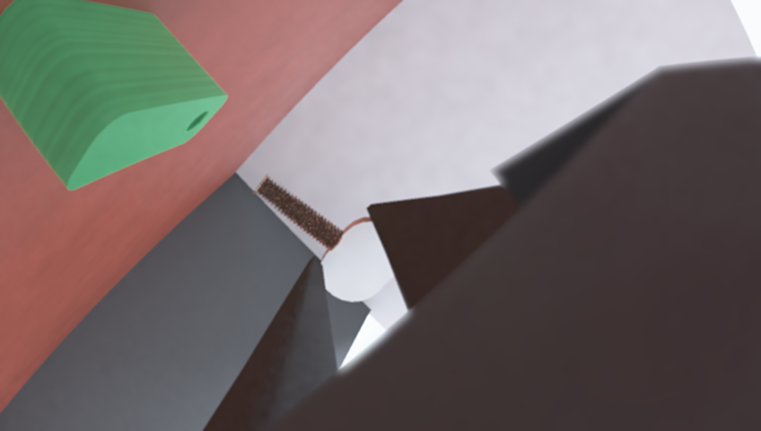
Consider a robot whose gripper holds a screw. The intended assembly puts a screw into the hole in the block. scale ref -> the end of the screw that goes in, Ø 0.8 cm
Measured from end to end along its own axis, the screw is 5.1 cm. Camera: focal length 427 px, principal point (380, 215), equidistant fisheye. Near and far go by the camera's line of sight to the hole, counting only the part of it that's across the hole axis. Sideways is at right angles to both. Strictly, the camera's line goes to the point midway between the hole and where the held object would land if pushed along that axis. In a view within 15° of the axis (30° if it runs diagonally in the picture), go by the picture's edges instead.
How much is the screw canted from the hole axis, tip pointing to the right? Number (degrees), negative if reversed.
-9

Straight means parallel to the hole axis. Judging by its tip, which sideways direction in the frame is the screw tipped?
Left

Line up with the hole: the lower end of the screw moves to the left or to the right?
Left

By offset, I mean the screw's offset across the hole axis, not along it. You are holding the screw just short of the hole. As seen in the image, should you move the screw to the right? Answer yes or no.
No

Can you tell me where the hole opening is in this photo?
(197, 121)

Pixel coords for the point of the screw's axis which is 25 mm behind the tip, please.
(323, 231)

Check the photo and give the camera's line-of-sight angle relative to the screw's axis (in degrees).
89

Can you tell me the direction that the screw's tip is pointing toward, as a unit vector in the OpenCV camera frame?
[-0.76, -0.60, -0.25]

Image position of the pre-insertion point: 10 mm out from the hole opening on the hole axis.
(218, 145)

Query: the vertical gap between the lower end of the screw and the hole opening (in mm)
28

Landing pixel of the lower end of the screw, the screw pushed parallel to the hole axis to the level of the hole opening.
(200, 118)

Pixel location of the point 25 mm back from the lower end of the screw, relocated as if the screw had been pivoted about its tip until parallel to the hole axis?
(315, 240)
